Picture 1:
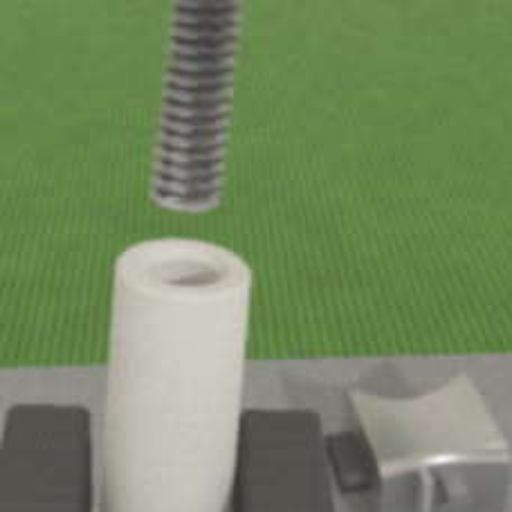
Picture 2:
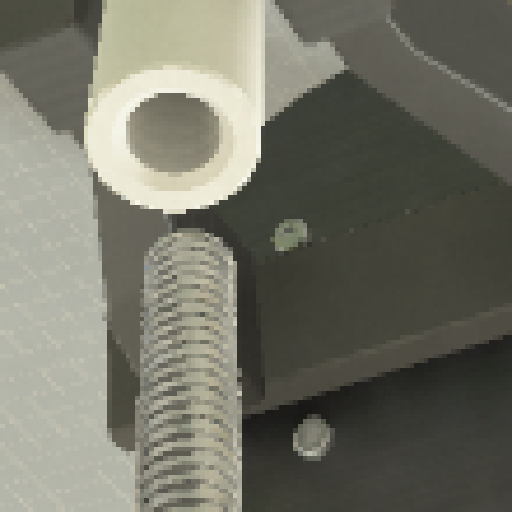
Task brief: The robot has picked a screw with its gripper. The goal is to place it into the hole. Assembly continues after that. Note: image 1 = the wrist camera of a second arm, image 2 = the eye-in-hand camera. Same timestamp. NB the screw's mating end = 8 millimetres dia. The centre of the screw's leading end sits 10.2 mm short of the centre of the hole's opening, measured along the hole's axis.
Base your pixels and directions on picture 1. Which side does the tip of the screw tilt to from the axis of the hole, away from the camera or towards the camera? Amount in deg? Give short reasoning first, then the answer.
If it were straight, the screw would be seen about 70° from end-on
It's seen about 69° from end-on
Its rear end leans 70 - 69 = 1° towards the camera, so its tip points away from the camera
So: away, 1°

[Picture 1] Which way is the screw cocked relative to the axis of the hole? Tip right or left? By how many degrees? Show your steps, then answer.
Tip at [184, 199]
20 mm back along its center line: [205, 21]
If it were straight, that would be at [198, 20]
The difference has a component of 7.3 px right
At about 9.34 px/mm, that's 7.3 / 9.34 = 0.8 mm
Its rear end leans asin(0.8 / 20) = 2° that way, so its tip points left
So: left, 2°

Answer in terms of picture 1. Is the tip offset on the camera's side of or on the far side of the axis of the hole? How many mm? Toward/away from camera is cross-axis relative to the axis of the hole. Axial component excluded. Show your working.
Picture 1: tip at [184, 199], hole at [183, 265]
Picture 2: tip at [189, 265], hole at [172, 140]
Let g be the gap along the axis, d the offset away from picture 1's camera, and s the offset to the right in picture 1
s ≈ -0.4 mm
In picture 1 it looks 6.9 mm out along the axis: 0.91 g + 0.41 d = 6.9
In picture 2 it looks 10.3 mm out along the axis: 0.57 g - 0.73 d - 0.38 s = 10.3
Solving: g = 10.2 mm, d = -5.9 mm
So: camera's side, 5.9 mm
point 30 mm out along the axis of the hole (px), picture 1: [202, 14]
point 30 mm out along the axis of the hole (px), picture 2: [152, 370]
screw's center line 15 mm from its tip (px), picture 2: [188, 385]
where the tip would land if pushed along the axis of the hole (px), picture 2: [194, 193]
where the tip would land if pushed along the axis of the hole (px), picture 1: [177, 287]

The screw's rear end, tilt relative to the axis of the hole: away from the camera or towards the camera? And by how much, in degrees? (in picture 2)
towards, 1°
